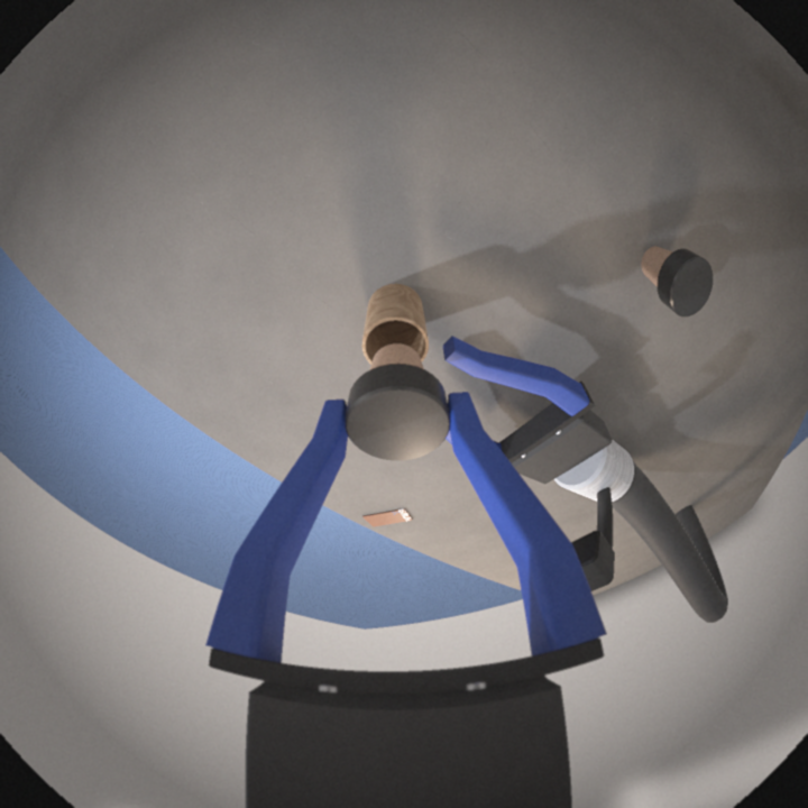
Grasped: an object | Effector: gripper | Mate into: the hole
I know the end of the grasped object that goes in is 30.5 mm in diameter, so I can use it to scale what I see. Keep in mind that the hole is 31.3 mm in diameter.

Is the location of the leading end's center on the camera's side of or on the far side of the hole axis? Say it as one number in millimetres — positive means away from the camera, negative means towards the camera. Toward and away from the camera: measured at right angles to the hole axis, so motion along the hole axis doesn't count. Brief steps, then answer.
Leading end at [396, 364], hole at [395, 346]
Gap along the axis ≈ 8.0 mm
Pushed straight in, it lands at [396, 355]
Its miss has a component of 8.9 px away from the camera
Scale that way ≈ 1.62 px/mm
Offset = 8.9 / 1.62 = 5.5 mm
Final answer: +5.5
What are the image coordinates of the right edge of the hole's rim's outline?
[425, 346]
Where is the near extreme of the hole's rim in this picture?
[395, 320]
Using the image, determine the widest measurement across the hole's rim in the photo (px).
61 px
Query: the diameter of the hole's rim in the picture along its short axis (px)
51 px
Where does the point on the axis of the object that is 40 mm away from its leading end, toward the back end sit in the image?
[397, 421]
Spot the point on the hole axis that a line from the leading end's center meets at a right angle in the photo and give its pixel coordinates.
[395, 355]
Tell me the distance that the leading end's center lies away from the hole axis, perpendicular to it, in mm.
5.5 mm
